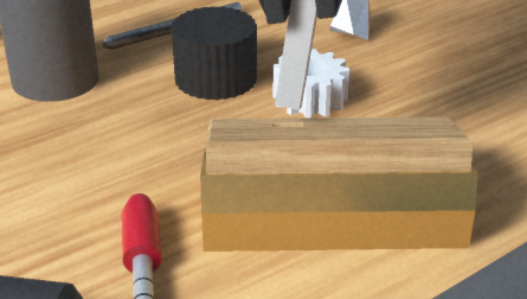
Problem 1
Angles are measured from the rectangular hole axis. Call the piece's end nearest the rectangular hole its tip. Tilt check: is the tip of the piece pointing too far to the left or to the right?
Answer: left
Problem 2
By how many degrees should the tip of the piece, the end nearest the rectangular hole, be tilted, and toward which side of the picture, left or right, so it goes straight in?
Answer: 9° to the right
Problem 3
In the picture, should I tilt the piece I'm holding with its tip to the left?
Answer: No
